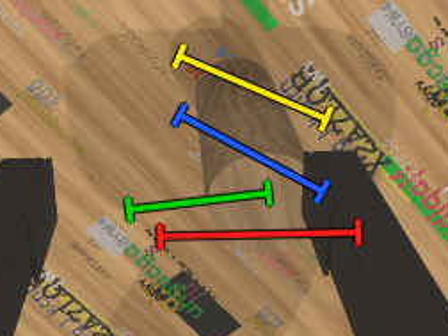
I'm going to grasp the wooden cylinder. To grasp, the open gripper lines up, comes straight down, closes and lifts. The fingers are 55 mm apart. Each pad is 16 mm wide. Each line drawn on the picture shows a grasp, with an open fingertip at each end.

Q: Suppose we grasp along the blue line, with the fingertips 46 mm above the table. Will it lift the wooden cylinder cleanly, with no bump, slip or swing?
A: Yes.
